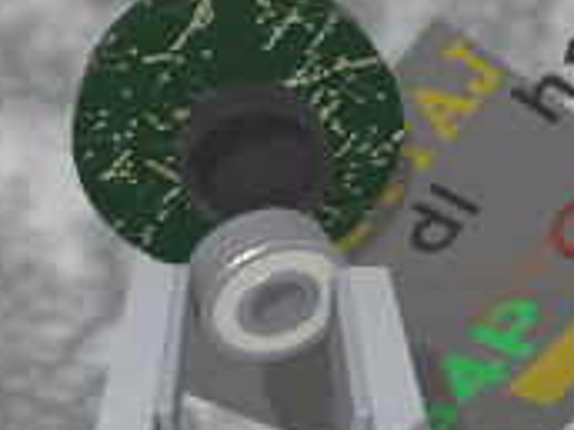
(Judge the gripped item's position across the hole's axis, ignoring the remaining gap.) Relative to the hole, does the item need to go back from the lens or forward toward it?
Forward toward the lens, 3 mm.

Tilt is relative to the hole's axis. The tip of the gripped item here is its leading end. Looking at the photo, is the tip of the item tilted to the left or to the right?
To the left.

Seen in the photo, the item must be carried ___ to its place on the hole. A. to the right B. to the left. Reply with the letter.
A

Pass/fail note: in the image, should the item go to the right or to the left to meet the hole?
To the right
